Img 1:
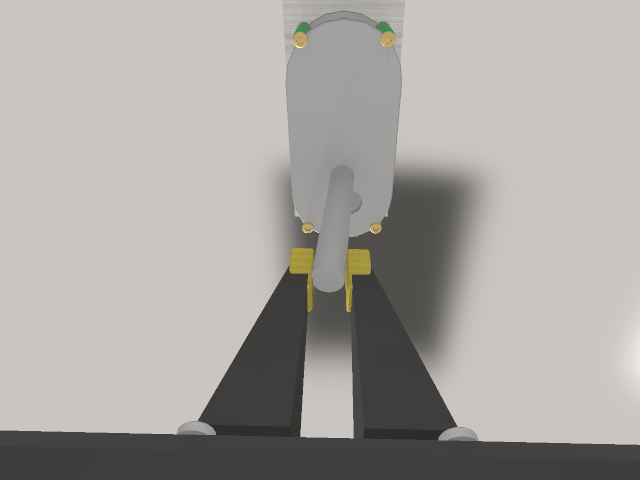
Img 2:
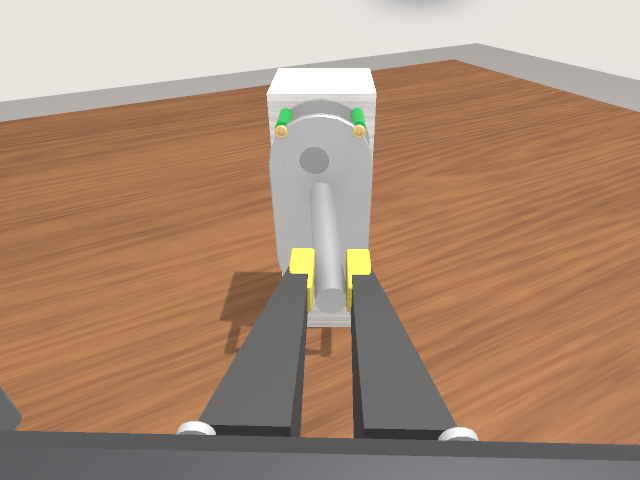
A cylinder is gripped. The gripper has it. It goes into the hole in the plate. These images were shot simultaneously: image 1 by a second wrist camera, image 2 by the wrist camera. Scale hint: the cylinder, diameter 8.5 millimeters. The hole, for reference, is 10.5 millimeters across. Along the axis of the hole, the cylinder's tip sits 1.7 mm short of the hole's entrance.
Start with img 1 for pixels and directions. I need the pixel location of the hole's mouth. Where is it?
(348, 202)
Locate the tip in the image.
(342, 175)
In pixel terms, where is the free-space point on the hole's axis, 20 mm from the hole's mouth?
(349, 231)
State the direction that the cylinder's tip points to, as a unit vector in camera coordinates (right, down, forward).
[0.09, -0.57, 0.82]
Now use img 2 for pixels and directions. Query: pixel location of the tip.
(321, 192)
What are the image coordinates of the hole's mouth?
(314, 160)
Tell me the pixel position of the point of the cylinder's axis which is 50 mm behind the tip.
(329, 278)
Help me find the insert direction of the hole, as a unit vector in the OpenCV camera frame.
[0.02, -0.57, 0.82]
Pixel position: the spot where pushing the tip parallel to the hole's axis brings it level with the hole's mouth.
(321, 190)
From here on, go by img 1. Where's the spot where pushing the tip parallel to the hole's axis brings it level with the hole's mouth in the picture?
(342, 173)
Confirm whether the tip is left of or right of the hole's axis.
Left
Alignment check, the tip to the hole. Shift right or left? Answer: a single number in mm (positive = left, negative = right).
-1.7
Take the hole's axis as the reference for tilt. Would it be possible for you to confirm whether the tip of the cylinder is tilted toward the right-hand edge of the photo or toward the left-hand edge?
It is tilted toward the right-hand edge.
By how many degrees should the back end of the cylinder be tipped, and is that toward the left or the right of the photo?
4°, toward the right.
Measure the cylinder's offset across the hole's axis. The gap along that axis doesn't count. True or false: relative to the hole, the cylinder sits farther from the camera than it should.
False
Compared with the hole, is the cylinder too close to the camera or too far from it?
Too close
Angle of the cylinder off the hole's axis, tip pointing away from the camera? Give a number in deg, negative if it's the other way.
0
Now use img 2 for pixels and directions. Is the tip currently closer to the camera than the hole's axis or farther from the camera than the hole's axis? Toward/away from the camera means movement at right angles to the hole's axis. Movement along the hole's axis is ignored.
Farther
